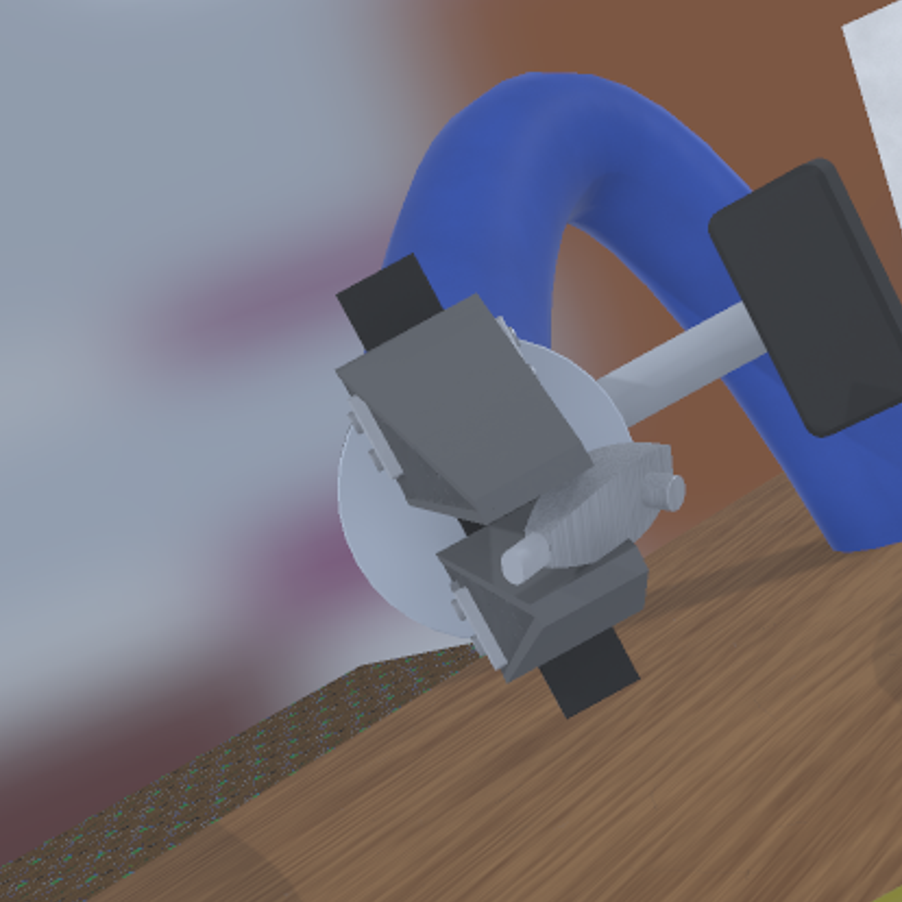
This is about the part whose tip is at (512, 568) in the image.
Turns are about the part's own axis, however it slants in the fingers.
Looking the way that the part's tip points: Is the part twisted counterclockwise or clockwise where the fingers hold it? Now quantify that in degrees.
27 degrees counterclockwise
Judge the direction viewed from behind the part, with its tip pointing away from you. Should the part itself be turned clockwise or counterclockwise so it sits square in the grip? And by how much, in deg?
27 degrees clockwise
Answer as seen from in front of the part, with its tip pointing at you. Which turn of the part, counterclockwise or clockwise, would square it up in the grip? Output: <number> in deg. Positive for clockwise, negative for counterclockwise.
-27
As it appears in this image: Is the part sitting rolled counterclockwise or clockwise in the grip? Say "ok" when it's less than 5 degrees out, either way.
Clockwise
